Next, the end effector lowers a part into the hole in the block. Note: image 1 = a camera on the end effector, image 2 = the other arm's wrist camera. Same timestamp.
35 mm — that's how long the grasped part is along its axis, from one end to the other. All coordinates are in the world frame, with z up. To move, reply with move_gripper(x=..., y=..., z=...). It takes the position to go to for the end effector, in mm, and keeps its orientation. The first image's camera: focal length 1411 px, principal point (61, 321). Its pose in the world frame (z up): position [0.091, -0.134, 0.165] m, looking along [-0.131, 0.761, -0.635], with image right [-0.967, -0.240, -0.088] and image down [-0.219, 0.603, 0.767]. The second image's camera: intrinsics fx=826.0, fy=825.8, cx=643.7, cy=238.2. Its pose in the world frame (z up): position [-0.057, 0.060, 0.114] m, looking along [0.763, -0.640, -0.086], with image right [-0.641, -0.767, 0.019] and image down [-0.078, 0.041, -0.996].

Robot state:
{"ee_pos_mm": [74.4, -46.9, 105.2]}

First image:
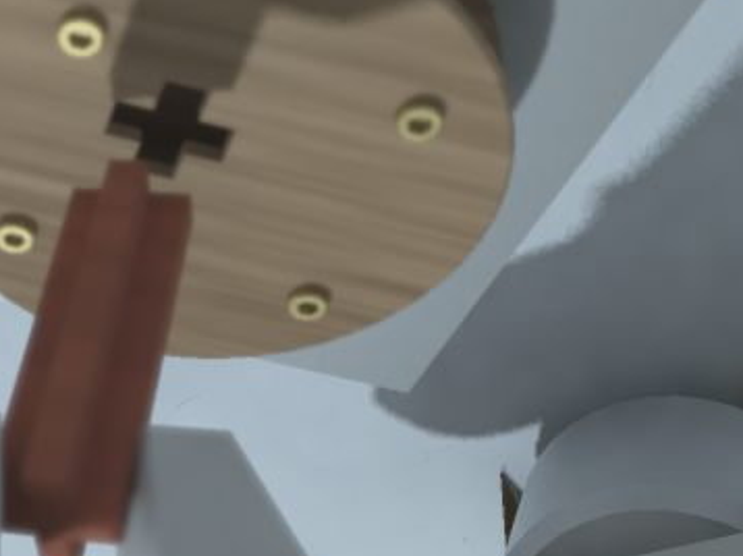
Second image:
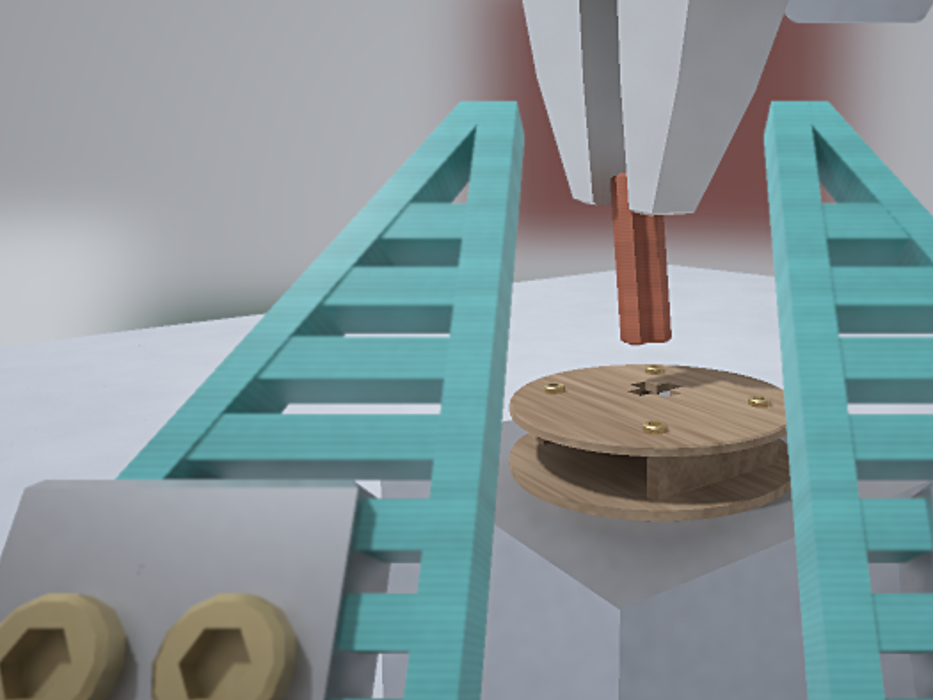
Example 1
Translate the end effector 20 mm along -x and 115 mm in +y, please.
move_gripper(x=54.4, y=68.1, z=105.2)
